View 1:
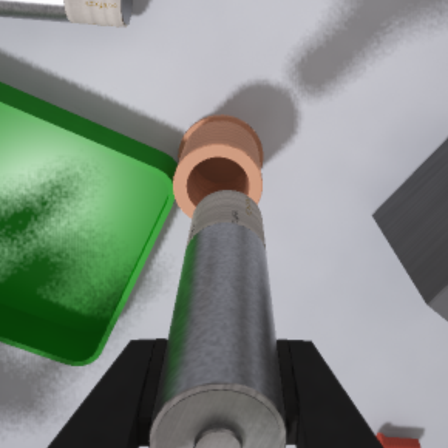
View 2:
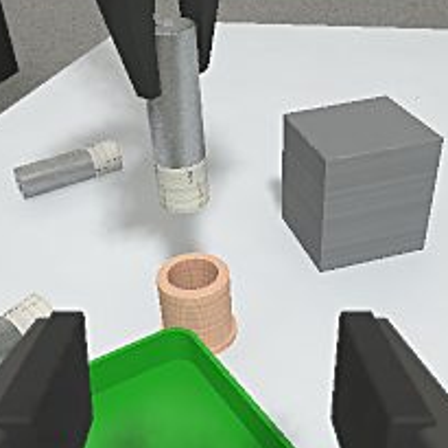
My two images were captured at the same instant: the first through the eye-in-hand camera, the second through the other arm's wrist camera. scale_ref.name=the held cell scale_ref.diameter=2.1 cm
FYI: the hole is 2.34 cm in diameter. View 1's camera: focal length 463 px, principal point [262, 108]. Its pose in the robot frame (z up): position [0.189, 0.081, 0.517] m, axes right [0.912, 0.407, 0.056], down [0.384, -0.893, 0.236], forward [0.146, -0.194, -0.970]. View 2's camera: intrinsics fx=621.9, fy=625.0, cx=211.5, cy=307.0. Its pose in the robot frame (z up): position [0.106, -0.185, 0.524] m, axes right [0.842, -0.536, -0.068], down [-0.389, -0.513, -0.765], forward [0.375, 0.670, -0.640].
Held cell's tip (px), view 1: [227, 222]
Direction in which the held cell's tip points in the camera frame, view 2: [0.07, 0.77, 0.64]
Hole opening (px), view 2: [192, 273]
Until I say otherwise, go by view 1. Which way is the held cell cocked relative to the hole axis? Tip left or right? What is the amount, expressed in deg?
0 degrees
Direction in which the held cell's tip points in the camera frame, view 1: [-0.05, -0.23, 0.97]
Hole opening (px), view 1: [218, 186]
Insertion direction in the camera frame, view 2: [0.07, 0.77, 0.64]
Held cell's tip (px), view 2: [184, 200]
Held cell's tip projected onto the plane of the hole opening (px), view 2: [191, 266]
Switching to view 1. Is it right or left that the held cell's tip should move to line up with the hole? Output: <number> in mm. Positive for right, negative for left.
-3.8
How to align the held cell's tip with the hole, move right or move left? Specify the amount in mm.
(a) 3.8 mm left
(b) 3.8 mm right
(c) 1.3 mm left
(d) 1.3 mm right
a
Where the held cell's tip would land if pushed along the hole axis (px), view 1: [228, 178]
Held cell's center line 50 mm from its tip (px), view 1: [222, 345]
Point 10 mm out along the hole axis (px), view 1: [217, 198]
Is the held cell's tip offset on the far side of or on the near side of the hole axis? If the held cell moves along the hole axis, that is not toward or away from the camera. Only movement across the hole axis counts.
Near side
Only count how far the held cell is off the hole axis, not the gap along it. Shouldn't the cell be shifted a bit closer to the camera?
No
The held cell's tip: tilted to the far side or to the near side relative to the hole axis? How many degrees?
0 degrees
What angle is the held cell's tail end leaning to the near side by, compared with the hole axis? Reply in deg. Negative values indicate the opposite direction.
0
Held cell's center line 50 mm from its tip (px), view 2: [171, 82]
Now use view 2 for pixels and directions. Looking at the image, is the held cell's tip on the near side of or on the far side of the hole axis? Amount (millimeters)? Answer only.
Far side, 5.2 mm
